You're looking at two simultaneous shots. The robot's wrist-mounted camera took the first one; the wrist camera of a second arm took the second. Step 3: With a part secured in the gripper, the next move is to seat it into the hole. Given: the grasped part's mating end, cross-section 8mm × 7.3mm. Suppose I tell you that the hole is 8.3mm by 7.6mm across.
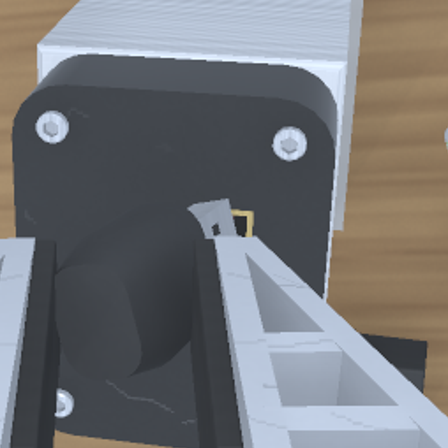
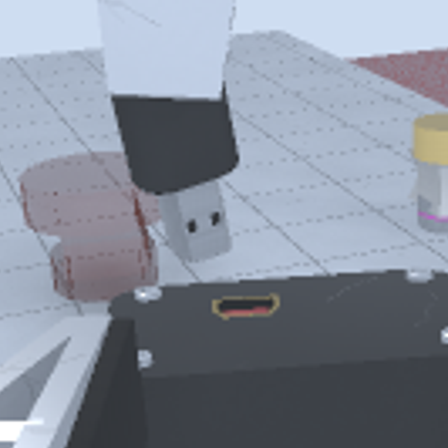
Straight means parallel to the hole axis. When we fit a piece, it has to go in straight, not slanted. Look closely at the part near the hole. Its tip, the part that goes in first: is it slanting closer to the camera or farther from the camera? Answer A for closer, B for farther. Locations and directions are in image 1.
B
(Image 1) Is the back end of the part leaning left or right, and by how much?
Left, 15°
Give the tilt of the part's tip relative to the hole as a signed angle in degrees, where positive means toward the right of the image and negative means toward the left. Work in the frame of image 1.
+15°
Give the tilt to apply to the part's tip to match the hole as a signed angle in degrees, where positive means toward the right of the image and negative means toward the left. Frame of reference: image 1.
-15°
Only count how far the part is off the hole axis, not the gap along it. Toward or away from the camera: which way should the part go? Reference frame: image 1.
Away from the camera
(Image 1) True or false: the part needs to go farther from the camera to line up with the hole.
True
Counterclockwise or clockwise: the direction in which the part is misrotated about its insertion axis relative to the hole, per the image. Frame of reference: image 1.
counterclockwise
